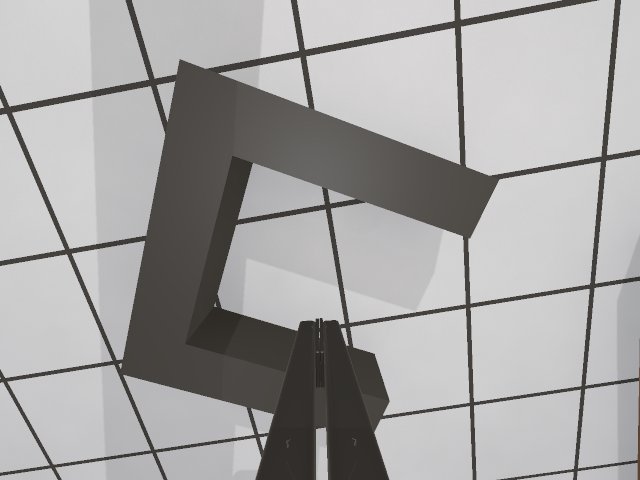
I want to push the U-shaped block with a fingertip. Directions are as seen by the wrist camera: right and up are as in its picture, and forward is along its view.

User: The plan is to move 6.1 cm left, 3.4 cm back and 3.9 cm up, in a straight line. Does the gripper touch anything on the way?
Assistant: No
